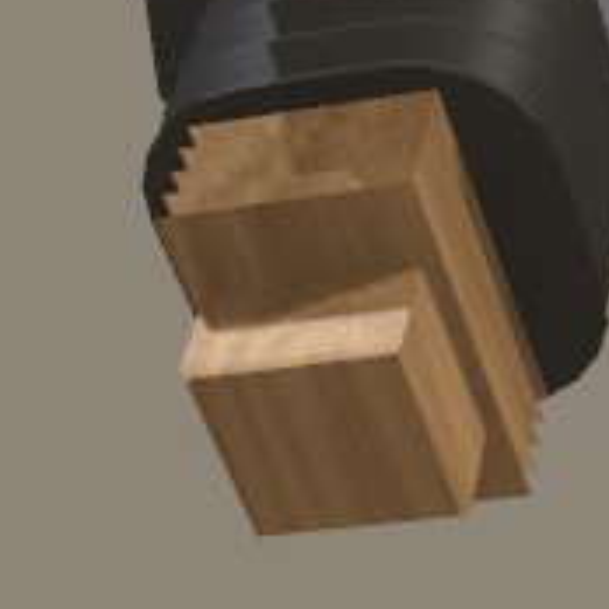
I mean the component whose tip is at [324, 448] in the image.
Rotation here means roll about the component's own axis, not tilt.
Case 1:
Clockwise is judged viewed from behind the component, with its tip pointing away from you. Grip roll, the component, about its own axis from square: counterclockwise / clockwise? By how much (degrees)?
Clockwise, 17°

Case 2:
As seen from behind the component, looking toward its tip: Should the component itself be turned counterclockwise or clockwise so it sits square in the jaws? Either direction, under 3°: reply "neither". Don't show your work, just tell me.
Counterclockwise

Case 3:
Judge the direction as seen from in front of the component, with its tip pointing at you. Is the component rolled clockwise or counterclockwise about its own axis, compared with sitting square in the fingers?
Counterclockwise

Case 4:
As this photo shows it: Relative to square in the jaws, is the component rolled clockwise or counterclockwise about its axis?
Counterclockwise
